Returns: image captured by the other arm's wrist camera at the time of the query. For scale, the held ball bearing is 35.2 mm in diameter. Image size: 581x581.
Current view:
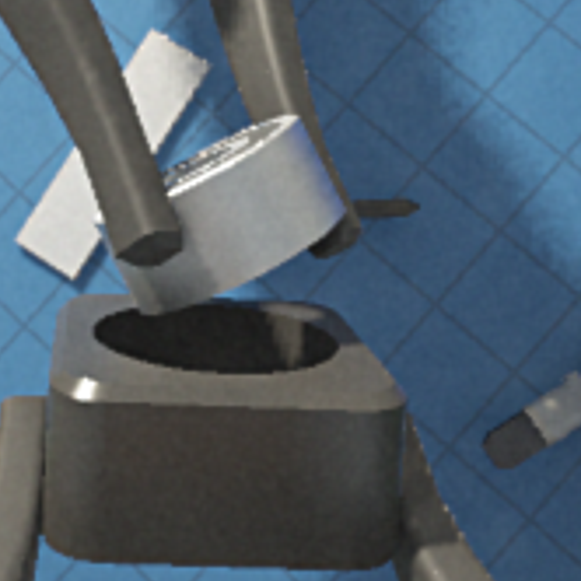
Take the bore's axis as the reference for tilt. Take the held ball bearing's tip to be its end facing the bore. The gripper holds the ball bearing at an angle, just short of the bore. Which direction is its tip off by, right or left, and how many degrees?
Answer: Right, 30 degrees
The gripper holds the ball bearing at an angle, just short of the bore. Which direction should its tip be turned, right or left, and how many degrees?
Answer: Left, 30 degrees
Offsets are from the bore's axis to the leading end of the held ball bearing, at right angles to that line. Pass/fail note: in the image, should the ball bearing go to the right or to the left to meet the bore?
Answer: To the left
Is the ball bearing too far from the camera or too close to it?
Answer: Too far from the camera, by 12 mm.
